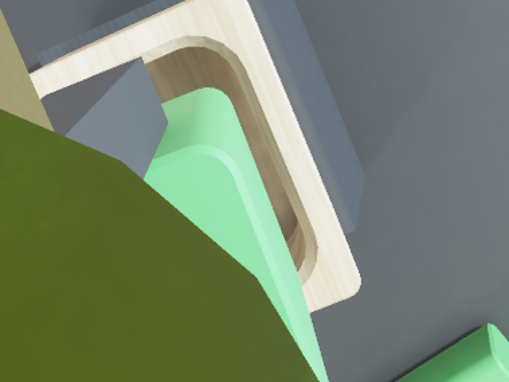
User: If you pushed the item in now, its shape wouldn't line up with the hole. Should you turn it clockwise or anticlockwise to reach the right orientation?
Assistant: Turn it anticlockwise.

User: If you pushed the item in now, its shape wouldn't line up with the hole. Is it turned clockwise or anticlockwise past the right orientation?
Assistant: It's turned clockwise past it.

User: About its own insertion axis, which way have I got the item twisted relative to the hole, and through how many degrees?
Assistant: Clockwise, through 2.0 degrees.

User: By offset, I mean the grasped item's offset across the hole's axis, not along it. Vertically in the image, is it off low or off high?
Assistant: Low

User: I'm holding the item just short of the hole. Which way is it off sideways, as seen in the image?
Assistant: Right.
